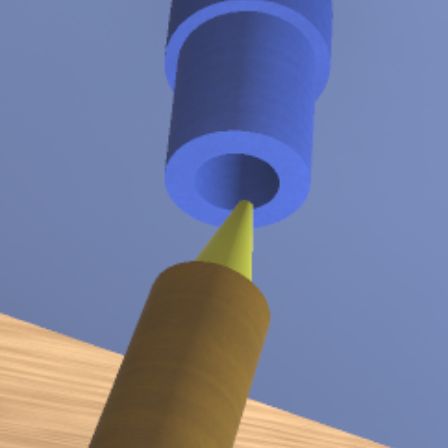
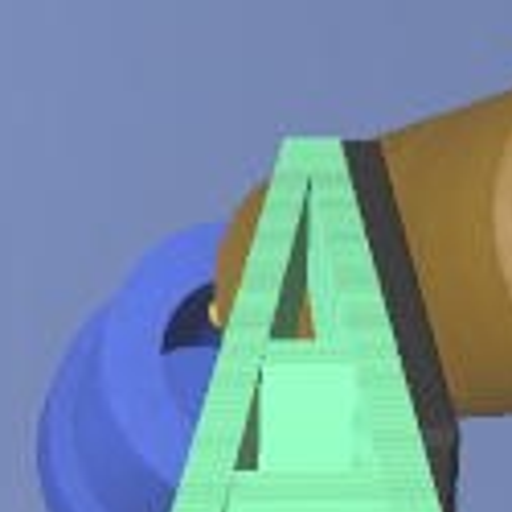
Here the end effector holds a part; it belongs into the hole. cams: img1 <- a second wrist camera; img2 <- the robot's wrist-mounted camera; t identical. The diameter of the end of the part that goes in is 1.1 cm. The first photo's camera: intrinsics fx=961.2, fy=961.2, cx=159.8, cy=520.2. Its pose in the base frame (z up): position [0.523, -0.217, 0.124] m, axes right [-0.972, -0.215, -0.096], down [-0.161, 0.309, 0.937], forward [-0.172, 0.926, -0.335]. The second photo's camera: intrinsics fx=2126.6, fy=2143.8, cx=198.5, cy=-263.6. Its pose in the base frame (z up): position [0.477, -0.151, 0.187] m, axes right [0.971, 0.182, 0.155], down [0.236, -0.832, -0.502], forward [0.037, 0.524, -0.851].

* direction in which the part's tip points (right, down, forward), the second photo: [-0.33, 0.31, 0.89]
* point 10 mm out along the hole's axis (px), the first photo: (231, 241)
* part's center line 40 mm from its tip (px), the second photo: (464, 263)
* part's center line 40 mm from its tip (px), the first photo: (171, 417)

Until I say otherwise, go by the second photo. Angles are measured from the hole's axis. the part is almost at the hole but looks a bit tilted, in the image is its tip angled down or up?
its tip is angled up.

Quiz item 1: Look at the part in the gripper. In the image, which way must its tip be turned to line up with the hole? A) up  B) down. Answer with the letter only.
B
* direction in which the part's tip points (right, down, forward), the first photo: [0.27, -0.82, 0.50]
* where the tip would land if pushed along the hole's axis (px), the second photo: (220, 318)

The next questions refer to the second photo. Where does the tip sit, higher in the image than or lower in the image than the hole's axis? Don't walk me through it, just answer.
higher
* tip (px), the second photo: (223, 312)

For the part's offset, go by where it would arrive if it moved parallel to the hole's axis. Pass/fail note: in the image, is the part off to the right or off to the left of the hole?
Off to the left

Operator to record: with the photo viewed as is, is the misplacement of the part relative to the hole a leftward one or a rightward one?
Leftward
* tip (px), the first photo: (245, 206)
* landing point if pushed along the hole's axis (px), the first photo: (246, 197)
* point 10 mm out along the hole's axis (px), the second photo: (267, 321)

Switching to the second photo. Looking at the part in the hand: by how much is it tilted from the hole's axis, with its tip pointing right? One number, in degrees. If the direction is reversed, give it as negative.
-11

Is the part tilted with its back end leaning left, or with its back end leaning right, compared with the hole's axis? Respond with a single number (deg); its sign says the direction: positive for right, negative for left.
+11
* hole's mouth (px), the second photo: (242, 358)
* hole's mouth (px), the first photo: (236, 183)

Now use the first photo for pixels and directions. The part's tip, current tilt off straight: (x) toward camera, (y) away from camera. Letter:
y
